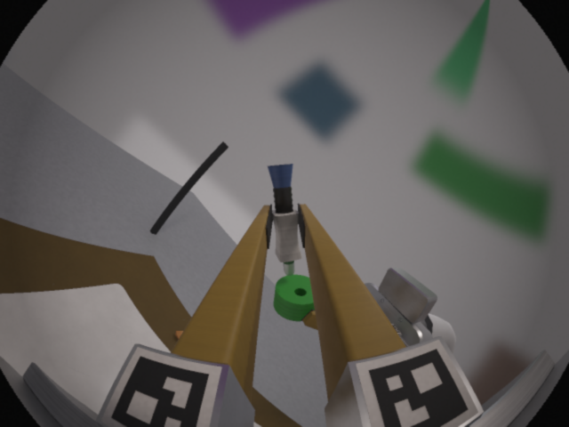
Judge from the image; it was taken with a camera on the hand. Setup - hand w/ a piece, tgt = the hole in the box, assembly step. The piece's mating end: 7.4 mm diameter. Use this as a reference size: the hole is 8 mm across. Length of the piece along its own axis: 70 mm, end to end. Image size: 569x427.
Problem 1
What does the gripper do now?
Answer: Swing the piece's tail end 12 degrees right and 3 degrees toward the camera, pivoting on its tip. Move the piece 9.0 mm right and 8.1 mm toward the camera. Then guide it straight in.
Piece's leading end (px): (289, 273)
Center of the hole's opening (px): (300, 291)
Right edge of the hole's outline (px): (306, 292)
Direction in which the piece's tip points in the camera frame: [0.09, 0.96, 0.25]
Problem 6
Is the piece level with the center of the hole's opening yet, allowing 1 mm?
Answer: No
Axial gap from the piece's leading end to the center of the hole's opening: 7.0 mm
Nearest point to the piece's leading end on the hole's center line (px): (302, 283)
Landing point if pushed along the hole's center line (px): (288, 282)
